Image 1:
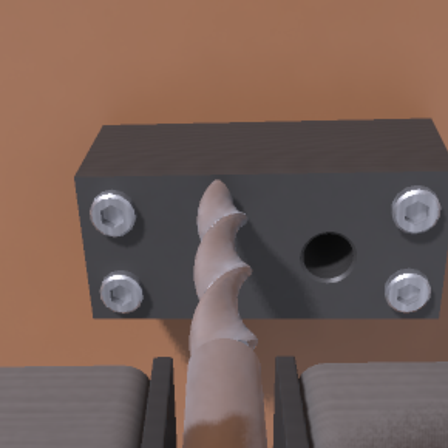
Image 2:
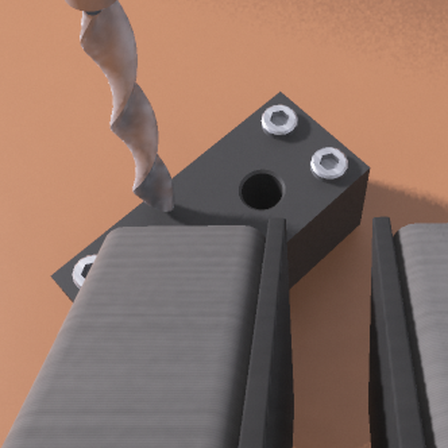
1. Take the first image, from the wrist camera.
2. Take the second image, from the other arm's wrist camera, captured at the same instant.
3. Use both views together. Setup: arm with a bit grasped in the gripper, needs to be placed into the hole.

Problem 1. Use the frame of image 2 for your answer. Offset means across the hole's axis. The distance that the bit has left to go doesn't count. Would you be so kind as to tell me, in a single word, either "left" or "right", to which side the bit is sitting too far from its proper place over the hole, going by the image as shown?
left
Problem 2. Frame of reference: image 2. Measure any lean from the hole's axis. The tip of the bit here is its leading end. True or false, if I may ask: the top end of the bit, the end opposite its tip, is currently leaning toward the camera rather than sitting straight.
False
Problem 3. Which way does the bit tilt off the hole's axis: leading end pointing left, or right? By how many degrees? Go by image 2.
left, 1.4°
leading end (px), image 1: (222, 202)
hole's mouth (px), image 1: (328, 257)
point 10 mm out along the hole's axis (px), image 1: (331, 288)
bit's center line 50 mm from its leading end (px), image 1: (224, 380)
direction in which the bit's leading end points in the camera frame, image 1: [0.02, -0.51, 0.86]
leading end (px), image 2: (157, 201)
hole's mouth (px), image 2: (262, 190)
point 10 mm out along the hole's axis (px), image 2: (259, 162)
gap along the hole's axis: 0.003 m
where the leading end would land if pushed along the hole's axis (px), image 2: (159, 207)
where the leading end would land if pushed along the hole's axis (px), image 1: (223, 195)
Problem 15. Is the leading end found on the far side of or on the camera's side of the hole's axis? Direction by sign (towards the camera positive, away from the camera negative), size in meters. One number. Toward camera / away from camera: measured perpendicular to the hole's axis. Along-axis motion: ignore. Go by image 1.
+0.010
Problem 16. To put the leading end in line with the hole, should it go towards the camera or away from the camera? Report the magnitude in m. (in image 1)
away, 0.010 m
